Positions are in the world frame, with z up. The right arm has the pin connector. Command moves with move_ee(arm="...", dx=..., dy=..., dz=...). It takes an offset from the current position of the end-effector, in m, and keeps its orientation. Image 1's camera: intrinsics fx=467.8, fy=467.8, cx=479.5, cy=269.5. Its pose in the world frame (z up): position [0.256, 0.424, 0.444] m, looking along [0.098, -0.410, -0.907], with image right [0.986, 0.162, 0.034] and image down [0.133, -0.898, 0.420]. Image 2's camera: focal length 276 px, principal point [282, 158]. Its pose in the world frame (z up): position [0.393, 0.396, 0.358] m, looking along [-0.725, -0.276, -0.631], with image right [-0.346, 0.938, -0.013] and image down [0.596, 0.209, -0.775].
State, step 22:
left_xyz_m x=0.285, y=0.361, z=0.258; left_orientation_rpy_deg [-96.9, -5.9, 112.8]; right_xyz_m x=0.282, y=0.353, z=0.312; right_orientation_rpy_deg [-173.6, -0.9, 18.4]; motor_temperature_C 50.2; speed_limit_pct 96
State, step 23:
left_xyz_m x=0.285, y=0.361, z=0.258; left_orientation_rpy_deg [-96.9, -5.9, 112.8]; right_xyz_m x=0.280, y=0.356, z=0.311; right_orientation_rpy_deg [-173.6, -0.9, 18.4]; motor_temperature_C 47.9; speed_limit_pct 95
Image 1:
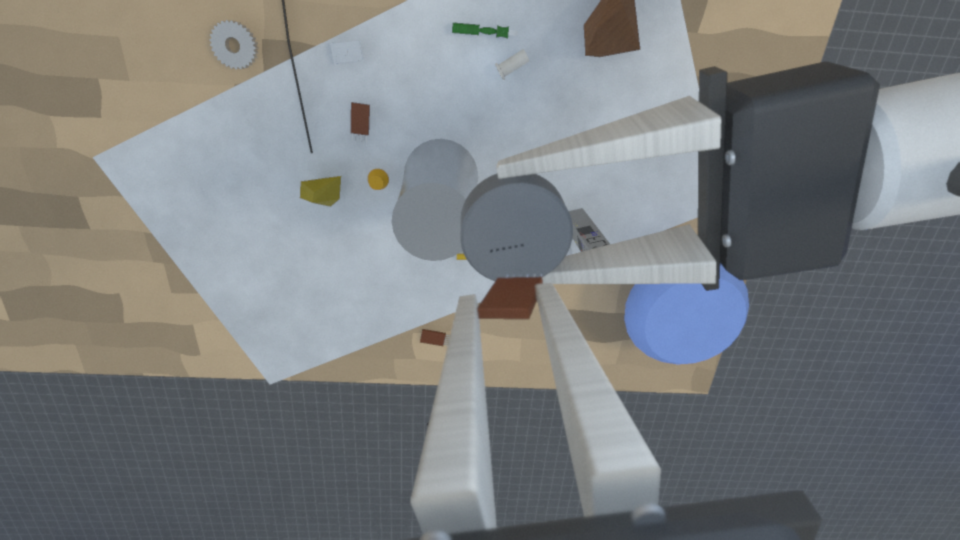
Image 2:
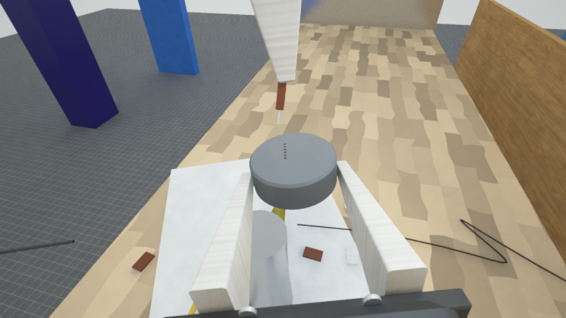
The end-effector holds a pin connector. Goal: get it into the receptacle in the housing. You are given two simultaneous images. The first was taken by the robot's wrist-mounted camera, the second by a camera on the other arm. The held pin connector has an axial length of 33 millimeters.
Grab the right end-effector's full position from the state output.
x=0.280, y=0.356, z=0.311

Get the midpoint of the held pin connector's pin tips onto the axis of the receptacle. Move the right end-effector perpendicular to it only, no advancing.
move_ee(arm="right", dx=-0.004, dy=-0.001, dz=0.000)
